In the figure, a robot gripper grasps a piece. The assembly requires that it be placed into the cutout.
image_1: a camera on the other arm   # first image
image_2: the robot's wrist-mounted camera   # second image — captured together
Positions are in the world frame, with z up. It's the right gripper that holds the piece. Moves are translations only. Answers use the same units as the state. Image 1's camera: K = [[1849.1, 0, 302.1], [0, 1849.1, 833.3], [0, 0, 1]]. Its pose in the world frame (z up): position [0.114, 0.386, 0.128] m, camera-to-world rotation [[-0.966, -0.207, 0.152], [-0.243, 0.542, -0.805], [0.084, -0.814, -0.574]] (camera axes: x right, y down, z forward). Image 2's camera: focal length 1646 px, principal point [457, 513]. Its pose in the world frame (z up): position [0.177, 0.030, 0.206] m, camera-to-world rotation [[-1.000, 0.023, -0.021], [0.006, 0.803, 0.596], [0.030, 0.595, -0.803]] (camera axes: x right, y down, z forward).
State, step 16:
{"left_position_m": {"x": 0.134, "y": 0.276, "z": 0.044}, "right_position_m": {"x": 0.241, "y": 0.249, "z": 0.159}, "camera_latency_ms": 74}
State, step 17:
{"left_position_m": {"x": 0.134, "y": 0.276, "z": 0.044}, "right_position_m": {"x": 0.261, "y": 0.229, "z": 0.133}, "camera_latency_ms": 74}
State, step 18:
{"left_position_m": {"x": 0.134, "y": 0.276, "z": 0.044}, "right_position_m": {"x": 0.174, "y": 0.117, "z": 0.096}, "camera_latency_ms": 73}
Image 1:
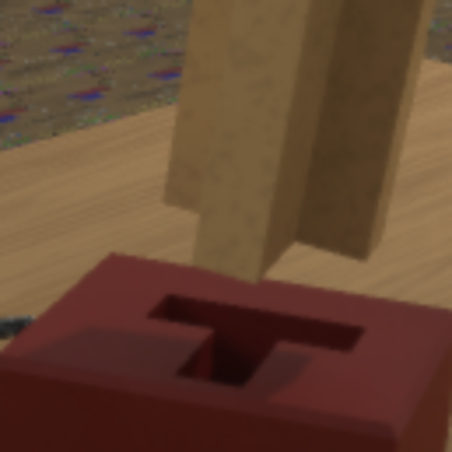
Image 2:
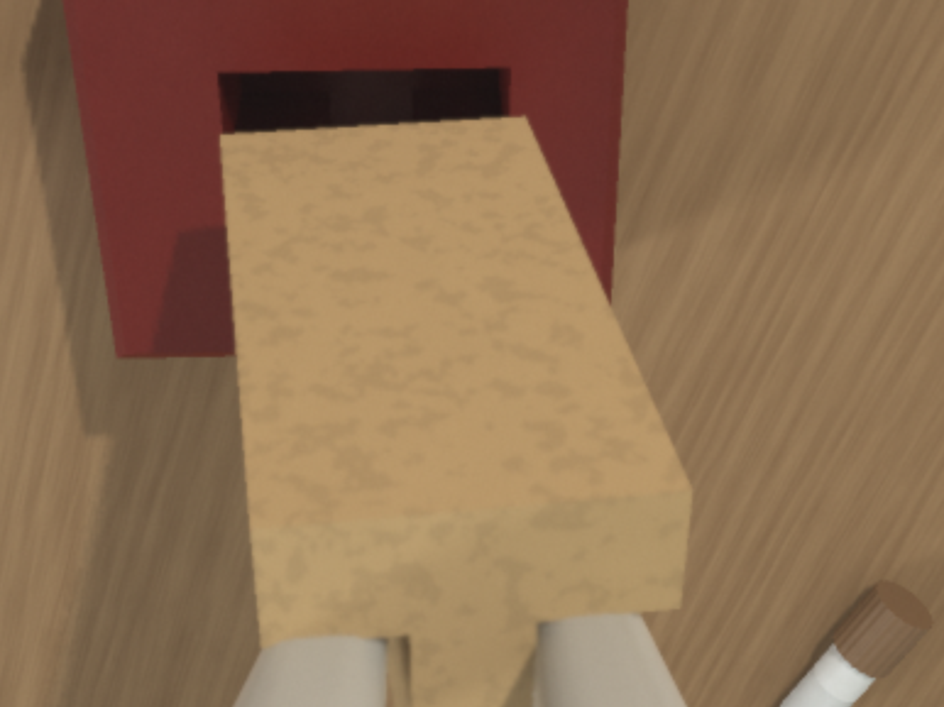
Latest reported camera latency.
73 ms
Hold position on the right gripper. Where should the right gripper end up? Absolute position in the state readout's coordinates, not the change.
{"x": 0.174, "y": 0.117, "z": 0.096}
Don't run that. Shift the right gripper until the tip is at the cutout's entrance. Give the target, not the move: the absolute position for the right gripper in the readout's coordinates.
{"x": 0.175, "y": 0.118, "z": 0.080}
